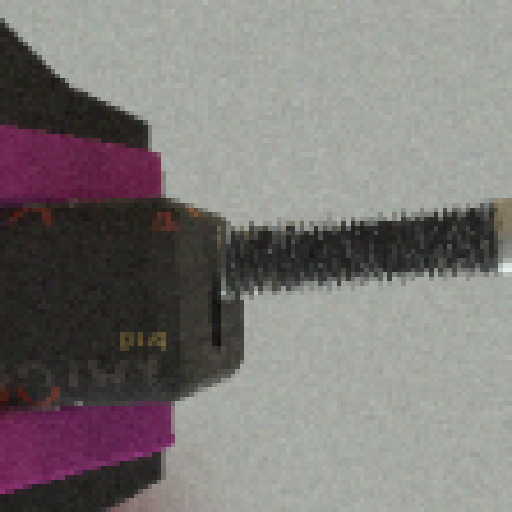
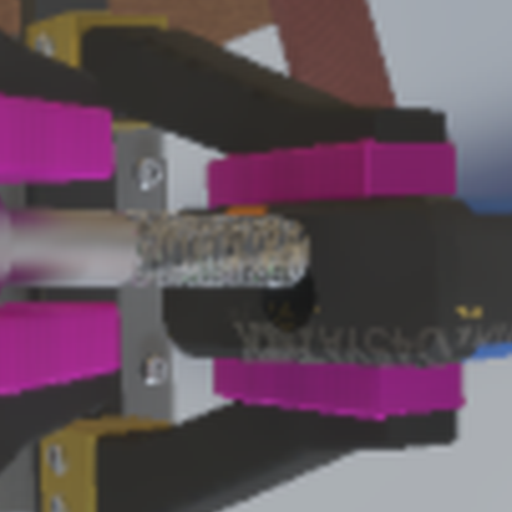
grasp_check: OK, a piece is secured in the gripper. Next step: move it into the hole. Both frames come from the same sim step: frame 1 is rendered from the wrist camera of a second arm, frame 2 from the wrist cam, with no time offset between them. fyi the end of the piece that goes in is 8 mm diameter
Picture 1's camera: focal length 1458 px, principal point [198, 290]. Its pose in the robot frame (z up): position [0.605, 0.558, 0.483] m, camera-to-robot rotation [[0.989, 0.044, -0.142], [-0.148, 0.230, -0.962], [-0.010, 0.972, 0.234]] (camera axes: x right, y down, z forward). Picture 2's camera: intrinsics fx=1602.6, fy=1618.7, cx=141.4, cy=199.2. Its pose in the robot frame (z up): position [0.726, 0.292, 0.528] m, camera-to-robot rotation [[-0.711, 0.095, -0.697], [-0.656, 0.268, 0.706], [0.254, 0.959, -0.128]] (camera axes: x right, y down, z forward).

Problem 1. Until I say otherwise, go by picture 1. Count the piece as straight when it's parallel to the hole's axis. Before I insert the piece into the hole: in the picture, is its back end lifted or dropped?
Lifted
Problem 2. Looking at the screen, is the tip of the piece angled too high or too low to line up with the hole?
Too low
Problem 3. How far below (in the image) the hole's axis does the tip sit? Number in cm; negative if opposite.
-0.49
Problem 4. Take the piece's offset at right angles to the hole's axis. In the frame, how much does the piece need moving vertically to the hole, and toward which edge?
4.9 mm, toward the bottom edge
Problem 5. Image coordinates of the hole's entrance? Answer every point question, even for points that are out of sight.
[215, 311]
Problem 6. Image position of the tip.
[221, 263]
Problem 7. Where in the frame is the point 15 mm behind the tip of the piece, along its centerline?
[369, 249]
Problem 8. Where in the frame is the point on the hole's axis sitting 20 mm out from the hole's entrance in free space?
[415, 303]
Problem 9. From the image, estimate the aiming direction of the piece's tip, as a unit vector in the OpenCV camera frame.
[-0.99, 0.09, 0.13]
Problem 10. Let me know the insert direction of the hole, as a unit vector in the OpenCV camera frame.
[-0.99, 0.04, 0.16]
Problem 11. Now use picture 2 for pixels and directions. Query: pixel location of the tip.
[284, 252]
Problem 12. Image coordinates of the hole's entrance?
[287, 294]
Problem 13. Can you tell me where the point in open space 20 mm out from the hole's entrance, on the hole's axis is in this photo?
[163, 303]
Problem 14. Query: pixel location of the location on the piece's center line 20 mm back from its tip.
[163, 250]
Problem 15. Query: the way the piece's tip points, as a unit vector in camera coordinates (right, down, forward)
[0.71, 0.04, 0.71]
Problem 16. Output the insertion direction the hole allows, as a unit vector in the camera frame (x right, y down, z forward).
[0.73, -0.01, 0.68]
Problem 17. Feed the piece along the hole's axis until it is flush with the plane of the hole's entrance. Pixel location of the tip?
[288, 252]
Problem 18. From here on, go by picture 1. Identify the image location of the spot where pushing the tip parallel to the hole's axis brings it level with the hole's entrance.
[214, 263]
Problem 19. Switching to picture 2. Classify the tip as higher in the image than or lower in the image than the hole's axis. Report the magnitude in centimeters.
0.49 cm higher
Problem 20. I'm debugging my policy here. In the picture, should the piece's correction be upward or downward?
Downward
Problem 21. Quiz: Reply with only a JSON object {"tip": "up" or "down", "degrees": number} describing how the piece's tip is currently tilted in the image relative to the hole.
{"tip": "down", "degrees": 2.4}
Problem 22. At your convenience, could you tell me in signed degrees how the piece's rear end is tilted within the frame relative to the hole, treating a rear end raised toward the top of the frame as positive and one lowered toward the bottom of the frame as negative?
+2.4°
